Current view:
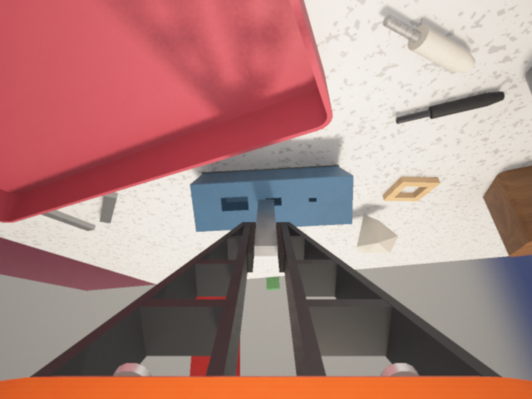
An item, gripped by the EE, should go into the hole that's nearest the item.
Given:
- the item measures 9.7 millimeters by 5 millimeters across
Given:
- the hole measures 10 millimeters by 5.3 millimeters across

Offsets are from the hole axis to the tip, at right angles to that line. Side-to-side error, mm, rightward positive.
-4.8 mm
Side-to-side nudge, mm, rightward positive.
4.8 mm
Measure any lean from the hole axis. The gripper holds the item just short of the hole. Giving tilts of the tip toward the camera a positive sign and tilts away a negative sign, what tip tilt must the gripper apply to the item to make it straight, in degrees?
-3.5°
